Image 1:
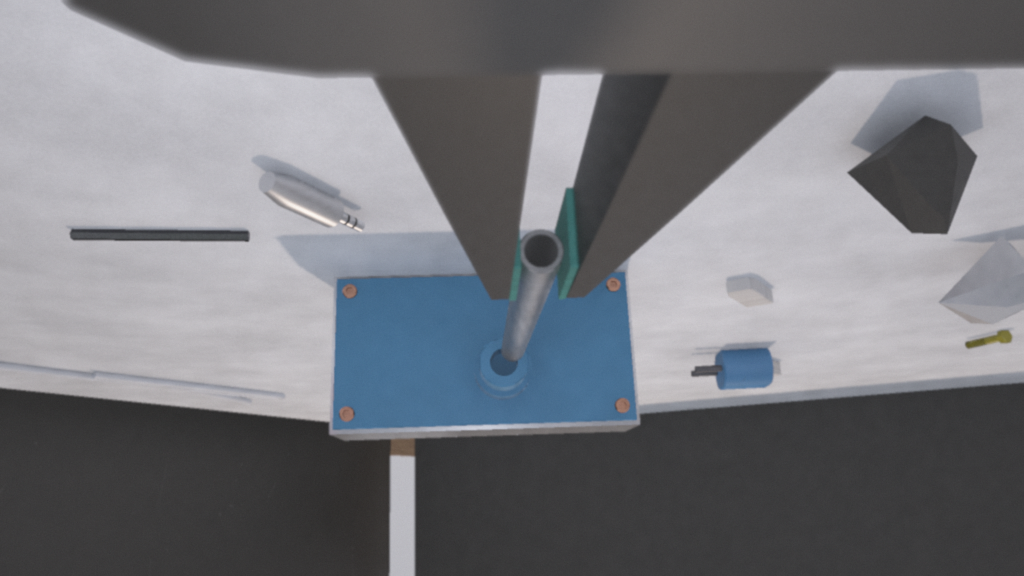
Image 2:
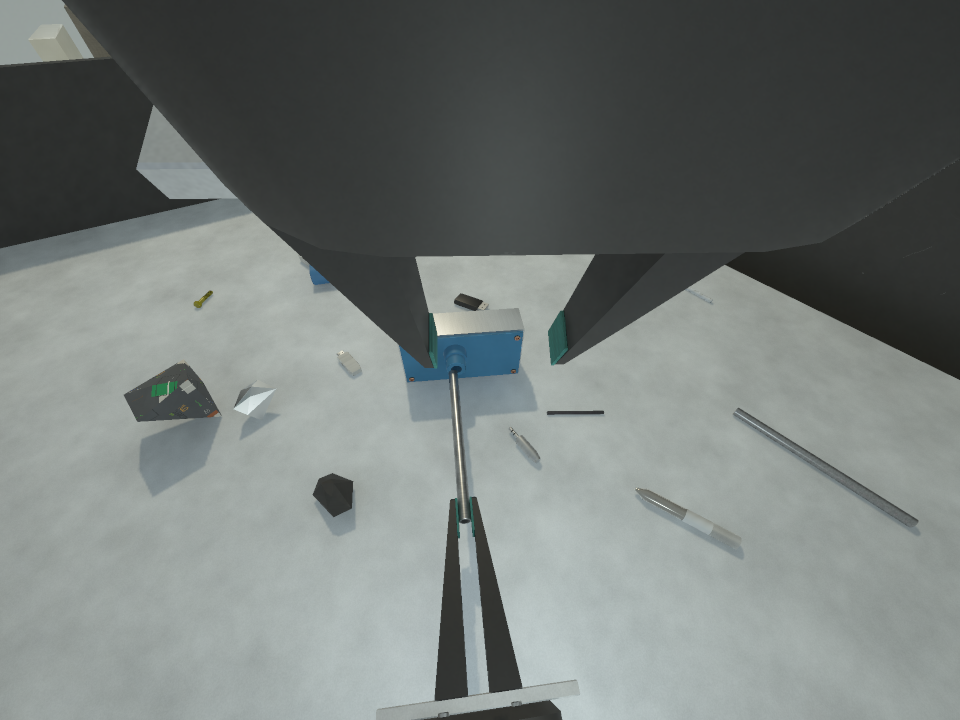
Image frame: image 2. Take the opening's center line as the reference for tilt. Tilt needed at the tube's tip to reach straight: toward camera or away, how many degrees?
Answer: Toward, 3°
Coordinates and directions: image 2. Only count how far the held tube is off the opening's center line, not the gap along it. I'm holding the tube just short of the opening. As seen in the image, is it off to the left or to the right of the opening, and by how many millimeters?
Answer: To the left, 3.3 mm
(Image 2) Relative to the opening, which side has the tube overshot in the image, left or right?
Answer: Left
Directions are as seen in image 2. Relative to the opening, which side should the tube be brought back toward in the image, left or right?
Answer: Right
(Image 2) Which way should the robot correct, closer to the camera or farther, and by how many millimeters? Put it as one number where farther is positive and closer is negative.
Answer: -4.1 mm
